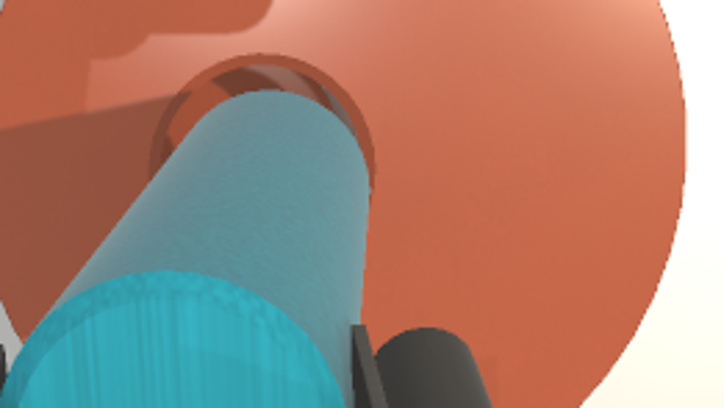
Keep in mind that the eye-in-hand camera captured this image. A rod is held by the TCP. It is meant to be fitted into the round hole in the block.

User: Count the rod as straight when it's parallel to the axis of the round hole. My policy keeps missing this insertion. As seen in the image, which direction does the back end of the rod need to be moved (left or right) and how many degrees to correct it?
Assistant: Right, 7.8 degrees
